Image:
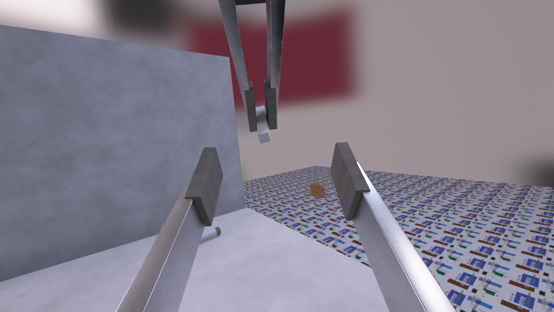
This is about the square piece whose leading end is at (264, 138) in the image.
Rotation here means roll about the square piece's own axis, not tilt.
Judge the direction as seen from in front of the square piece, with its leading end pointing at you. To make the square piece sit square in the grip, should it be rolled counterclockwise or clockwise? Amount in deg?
Clockwise, 10°

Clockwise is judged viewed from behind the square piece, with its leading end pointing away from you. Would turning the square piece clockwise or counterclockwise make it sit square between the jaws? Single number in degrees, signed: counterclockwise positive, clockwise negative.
10
